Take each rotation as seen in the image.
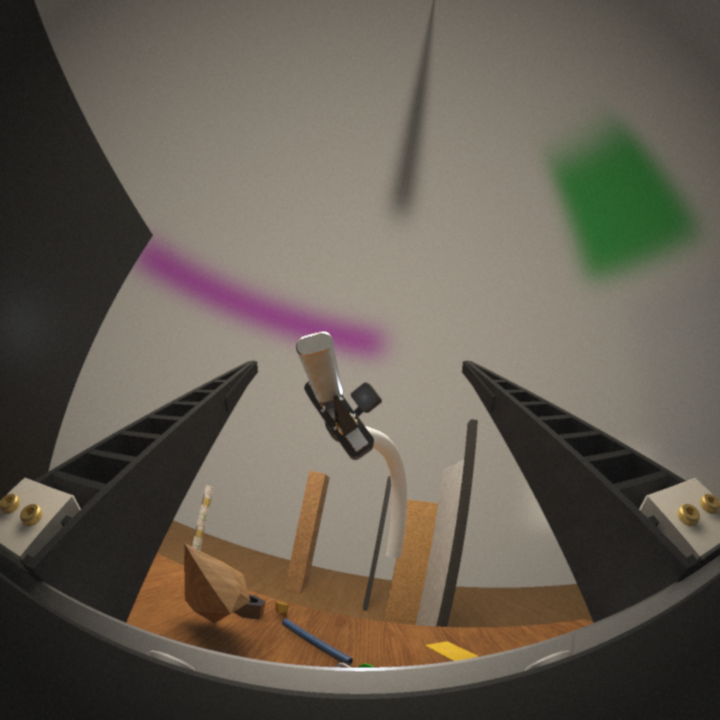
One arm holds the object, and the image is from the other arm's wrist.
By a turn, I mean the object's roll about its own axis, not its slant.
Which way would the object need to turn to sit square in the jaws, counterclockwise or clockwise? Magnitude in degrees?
counterclockwise, 18.0°
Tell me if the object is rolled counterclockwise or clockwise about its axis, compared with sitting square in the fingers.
clockwise
